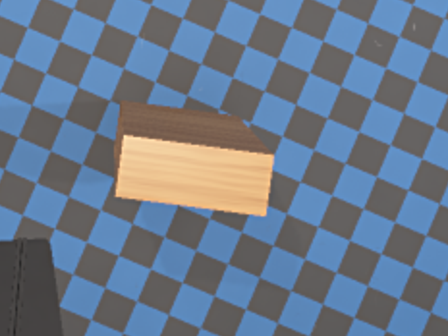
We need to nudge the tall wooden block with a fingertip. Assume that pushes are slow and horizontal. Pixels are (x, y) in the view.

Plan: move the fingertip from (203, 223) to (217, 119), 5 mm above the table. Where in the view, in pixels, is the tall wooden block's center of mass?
(184, 151)

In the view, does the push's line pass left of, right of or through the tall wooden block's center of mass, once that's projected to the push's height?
Right of it

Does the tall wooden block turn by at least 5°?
Yes
